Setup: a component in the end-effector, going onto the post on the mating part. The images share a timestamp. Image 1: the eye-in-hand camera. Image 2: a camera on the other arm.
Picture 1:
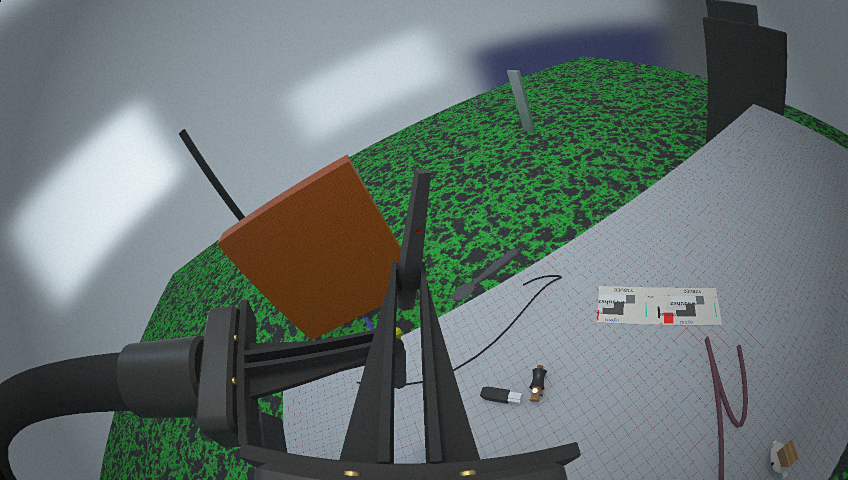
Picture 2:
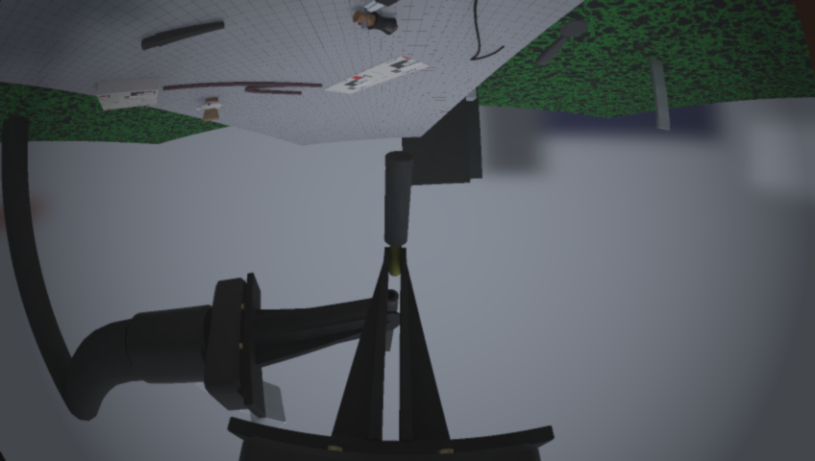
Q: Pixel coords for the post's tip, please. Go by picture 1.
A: (395, 329)

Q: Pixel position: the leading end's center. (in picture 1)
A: (405, 303)

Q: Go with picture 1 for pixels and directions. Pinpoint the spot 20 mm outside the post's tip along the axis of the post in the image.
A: (394, 309)

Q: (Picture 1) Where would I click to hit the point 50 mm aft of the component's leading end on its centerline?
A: (414, 234)

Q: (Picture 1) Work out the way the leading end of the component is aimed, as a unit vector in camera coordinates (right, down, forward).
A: [-0.13, 0.82, 0.56]

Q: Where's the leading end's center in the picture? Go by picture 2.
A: (390, 295)

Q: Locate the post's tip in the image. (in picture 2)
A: (394, 274)

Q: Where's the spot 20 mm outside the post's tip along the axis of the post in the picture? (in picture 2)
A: (393, 296)

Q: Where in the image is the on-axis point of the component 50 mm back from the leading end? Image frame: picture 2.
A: (388, 331)

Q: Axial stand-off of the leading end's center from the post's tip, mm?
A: 26 mm

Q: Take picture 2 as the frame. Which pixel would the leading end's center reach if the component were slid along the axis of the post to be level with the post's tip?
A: (391, 267)

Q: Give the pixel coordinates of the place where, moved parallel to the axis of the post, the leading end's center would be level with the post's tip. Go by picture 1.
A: (405, 330)

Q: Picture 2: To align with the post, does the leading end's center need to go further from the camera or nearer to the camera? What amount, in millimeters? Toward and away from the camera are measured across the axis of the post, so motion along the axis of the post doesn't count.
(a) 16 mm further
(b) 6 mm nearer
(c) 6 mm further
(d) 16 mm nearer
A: b

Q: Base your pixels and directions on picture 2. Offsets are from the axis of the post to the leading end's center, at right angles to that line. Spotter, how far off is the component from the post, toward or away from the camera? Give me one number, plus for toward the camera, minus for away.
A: -6 mm

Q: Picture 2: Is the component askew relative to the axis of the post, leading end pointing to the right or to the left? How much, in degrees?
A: Right, 1°

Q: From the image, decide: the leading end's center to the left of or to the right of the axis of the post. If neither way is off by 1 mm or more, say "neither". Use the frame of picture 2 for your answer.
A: Left

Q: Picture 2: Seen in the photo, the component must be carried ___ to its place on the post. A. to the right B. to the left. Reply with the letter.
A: A
